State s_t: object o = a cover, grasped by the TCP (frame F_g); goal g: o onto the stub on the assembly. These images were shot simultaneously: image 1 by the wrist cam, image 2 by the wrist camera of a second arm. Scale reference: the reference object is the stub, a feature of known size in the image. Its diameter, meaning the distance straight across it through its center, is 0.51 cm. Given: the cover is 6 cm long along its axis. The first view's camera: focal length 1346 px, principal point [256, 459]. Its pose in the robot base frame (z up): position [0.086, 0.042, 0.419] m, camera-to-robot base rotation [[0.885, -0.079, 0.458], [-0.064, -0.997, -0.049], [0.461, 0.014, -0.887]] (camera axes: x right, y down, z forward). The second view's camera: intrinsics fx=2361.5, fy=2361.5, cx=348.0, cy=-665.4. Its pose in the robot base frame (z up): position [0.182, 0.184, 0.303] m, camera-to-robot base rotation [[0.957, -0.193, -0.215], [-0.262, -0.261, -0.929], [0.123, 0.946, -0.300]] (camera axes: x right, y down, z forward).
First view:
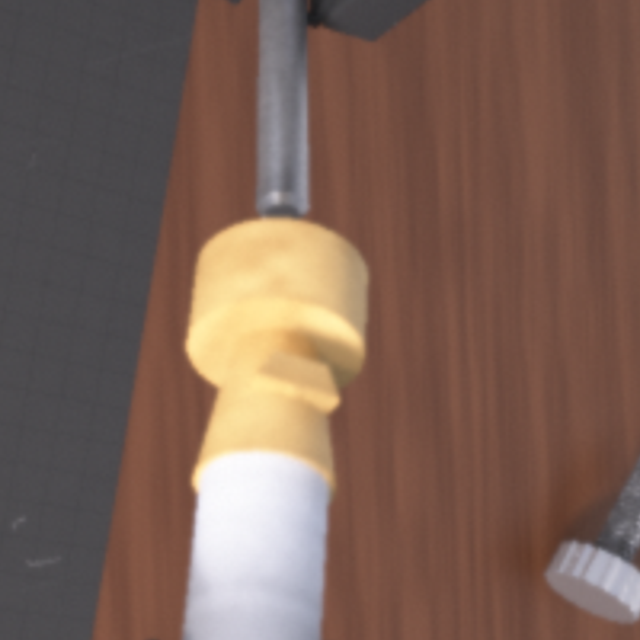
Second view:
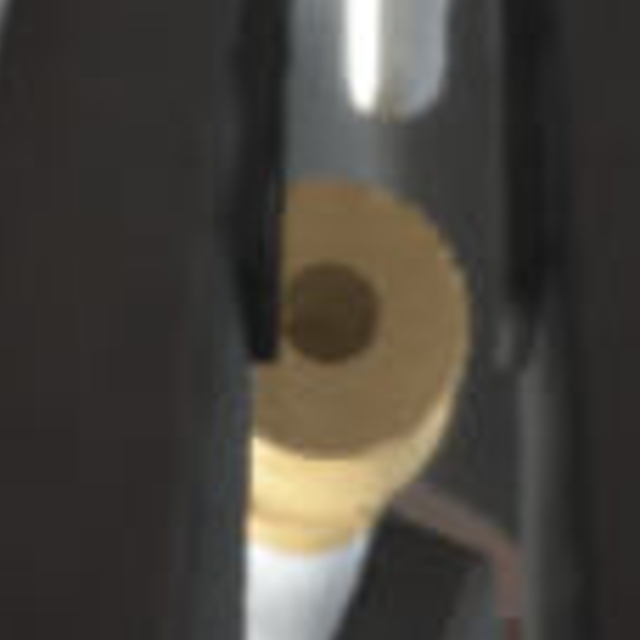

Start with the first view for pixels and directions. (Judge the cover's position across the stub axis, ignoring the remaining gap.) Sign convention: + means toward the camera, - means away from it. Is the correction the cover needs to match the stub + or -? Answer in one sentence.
The correction is -.
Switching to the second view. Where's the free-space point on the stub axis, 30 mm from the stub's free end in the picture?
[390, 278]
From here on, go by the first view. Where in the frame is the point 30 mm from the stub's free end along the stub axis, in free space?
[281, 494]
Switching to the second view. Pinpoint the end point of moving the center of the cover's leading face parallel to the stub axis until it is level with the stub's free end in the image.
[325, 228]
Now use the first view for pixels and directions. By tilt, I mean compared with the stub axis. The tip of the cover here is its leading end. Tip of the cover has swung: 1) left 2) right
2
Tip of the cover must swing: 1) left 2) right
1
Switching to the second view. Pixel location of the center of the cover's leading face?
[329, 312]
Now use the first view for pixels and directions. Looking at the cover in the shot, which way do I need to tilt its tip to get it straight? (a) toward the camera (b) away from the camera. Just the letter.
a
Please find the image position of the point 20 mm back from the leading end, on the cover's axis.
[265, 468]
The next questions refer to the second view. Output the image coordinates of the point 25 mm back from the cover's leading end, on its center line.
[297, 474]
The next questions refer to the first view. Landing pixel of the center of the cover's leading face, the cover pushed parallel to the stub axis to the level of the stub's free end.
[282, 159]
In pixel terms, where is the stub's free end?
[282, 214]
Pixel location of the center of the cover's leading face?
[282, 273]
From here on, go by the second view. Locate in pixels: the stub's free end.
[392, 76]
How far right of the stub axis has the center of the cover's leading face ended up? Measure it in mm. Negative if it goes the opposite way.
-4
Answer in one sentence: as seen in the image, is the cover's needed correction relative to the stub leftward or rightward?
Its needed correction is rightward.
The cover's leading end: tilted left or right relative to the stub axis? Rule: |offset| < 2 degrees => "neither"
Right
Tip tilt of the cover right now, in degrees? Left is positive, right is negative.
-5°
